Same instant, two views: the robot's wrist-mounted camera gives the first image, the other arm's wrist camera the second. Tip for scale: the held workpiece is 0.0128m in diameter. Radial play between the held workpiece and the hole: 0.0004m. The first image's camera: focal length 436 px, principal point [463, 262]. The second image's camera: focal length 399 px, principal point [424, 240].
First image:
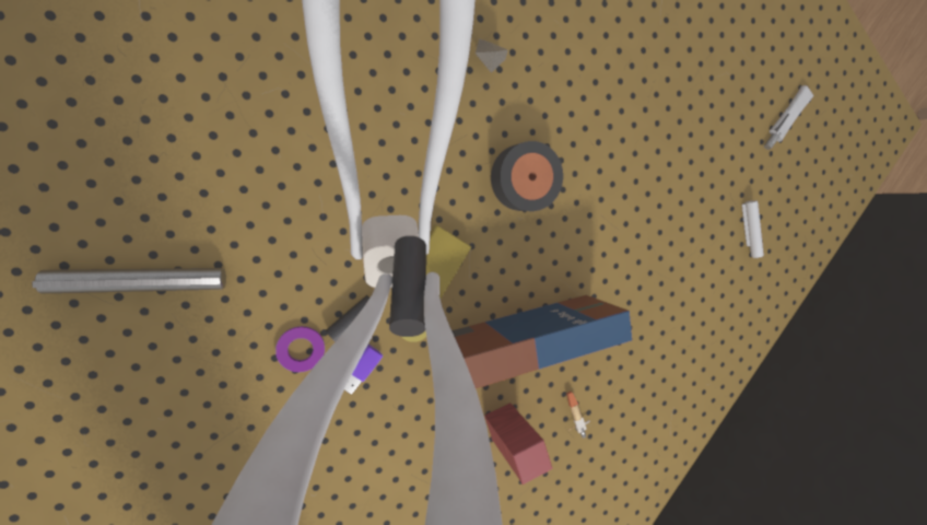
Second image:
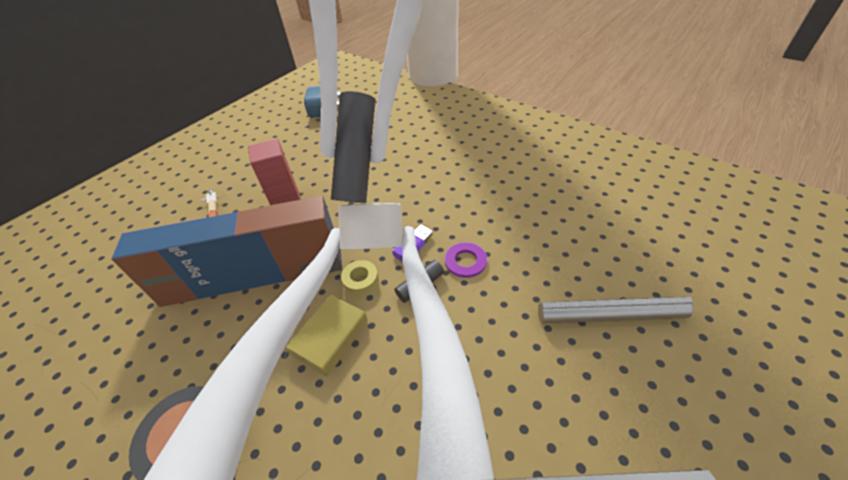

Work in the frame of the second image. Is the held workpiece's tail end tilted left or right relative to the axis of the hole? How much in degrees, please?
Right, 7.4°
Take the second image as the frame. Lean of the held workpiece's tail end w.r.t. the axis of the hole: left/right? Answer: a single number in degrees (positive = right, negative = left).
+7.4
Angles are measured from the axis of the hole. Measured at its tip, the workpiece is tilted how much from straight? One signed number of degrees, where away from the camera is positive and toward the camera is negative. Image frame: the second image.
+2.0°
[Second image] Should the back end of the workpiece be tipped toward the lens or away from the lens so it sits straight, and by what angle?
Away from the lens, 2.0°
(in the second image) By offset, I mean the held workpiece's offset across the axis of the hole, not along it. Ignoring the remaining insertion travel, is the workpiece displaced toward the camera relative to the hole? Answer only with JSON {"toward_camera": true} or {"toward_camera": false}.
{"toward_camera": true}
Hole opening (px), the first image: [394, 266]
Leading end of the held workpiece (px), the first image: [410, 245]
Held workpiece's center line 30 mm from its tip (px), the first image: [408, 311]
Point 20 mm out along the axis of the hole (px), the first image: [398, 307]
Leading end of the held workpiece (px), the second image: [348, 201]
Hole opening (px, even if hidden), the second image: [369, 206]
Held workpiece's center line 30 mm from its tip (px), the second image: [356, 116]
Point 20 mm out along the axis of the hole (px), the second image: [367, 155]
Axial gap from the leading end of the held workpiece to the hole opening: 1.0 mm
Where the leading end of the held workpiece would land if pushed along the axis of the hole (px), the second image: [348, 204]
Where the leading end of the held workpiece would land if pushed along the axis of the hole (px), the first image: [410, 244]
